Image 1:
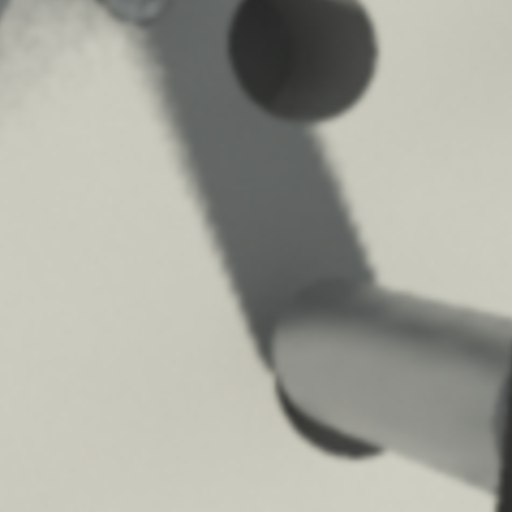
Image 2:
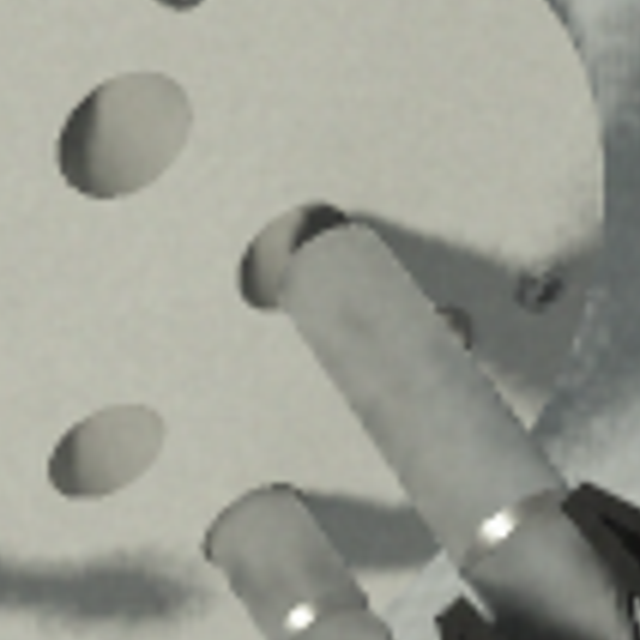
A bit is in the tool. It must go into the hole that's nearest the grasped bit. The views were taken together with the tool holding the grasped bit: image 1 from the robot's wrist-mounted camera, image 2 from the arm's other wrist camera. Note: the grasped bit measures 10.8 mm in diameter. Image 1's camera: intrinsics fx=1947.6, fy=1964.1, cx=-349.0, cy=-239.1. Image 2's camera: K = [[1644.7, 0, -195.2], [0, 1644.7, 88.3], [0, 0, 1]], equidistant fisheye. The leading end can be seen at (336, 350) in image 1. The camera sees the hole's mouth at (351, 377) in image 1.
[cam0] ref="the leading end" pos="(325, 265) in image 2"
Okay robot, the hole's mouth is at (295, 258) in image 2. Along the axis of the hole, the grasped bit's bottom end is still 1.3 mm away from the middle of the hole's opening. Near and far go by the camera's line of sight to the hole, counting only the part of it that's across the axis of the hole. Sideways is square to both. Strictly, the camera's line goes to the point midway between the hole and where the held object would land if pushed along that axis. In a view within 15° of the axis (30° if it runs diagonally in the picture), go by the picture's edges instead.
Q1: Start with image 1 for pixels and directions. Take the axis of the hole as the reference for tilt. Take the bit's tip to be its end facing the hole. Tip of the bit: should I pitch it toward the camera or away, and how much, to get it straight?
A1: Away, 3°
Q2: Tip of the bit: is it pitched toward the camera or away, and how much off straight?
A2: Toward, 3°
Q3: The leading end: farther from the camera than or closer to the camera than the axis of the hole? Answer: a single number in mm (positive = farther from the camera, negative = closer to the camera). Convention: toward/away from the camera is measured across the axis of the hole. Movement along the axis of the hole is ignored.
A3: -2.1
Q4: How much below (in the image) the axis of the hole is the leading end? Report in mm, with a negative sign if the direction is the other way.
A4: -1.5
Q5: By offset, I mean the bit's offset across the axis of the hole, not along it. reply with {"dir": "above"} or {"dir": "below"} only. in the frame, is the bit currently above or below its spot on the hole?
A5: {"dir": "above"}
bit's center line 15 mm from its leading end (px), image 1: (428, 380)
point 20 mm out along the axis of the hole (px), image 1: (463, 423)
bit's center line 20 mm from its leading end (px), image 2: (433, 415)
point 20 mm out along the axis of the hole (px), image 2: (412, 399)
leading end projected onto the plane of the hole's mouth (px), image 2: (318, 257)
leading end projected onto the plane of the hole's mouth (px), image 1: (330, 348)
